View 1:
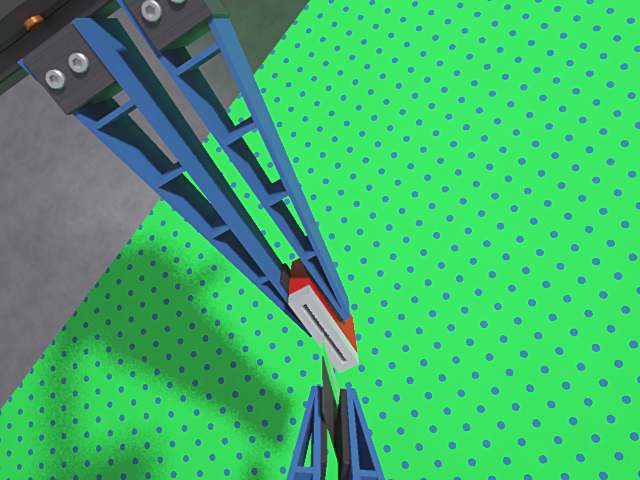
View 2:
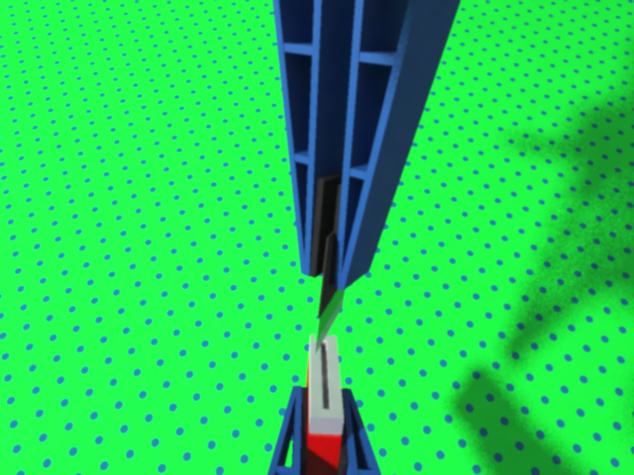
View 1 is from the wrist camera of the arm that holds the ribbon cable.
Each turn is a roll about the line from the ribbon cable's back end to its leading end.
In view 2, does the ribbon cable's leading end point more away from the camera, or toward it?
Away

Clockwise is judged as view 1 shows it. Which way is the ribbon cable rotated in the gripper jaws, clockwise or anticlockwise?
Anticlockwise

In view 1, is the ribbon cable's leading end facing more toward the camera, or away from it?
Away

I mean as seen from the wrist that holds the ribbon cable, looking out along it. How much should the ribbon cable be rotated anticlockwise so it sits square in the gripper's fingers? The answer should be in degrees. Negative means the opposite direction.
-16
